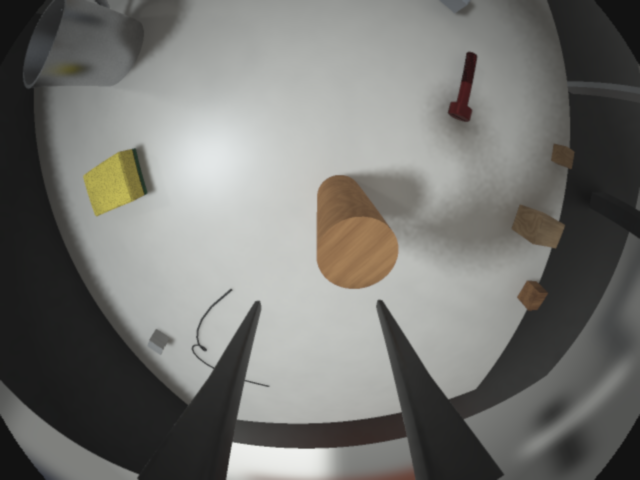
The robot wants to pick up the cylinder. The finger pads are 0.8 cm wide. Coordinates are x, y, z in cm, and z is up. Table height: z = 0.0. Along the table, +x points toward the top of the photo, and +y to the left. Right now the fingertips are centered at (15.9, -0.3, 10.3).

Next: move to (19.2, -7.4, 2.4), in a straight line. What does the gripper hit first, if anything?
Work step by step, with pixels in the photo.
Path of the gripper's tip: (318, 305) to (399, 209)
Height above the table: 10.3 cm to 2.4 cm
After 6.1 cm, a finger hits the cylinder at (324, 276).
Answer: The cylinder
